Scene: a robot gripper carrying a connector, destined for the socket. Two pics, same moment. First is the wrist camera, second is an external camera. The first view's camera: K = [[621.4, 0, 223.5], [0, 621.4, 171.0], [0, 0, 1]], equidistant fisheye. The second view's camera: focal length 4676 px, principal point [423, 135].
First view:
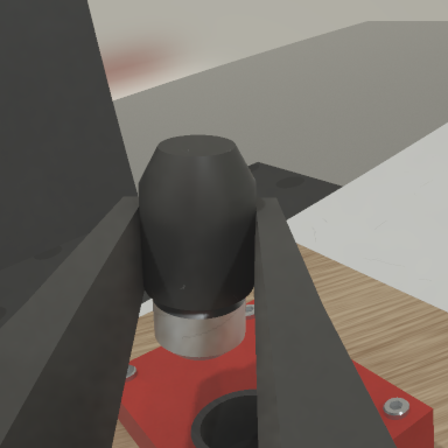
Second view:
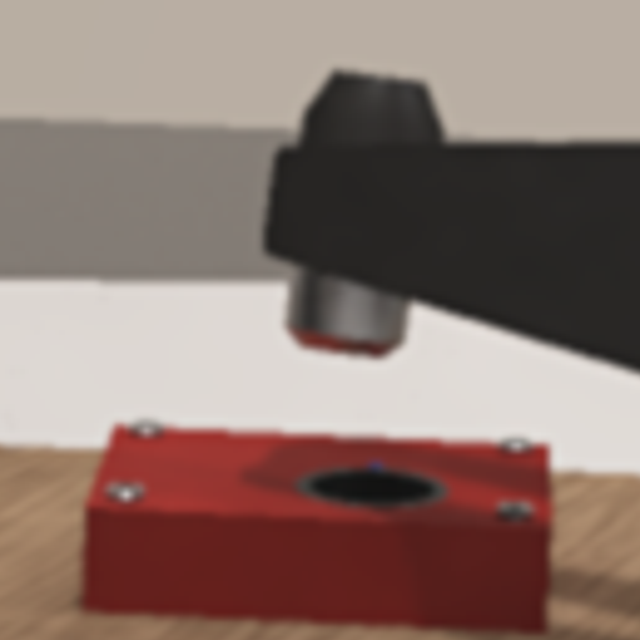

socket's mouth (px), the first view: [242, 423]
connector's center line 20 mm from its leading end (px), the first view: [198, 254]

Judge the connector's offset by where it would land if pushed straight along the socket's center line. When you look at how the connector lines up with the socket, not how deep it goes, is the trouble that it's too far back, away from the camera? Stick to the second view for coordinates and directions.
No

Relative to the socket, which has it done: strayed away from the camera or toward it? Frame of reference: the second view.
toward
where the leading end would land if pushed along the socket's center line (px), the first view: [221, 416]
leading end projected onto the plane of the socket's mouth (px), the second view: [336, 490]
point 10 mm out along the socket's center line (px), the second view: [375, 422]

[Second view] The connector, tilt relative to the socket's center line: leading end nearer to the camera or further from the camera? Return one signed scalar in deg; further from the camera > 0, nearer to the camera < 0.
-10.6

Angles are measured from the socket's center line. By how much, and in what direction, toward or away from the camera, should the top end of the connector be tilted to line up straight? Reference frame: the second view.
10.6° toward the camera
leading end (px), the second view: [342, 352]
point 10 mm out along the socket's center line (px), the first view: [233, 389]
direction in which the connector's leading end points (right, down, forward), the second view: [-0.14, 0.99, 0.00]
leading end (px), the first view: [200, 342]

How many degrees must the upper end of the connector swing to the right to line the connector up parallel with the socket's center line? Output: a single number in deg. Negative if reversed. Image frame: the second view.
-5.4

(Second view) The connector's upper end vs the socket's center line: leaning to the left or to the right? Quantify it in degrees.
5.4 deg right
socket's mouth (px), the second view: [372, 487]

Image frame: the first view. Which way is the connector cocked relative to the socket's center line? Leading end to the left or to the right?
left

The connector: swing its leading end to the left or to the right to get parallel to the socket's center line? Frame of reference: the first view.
right
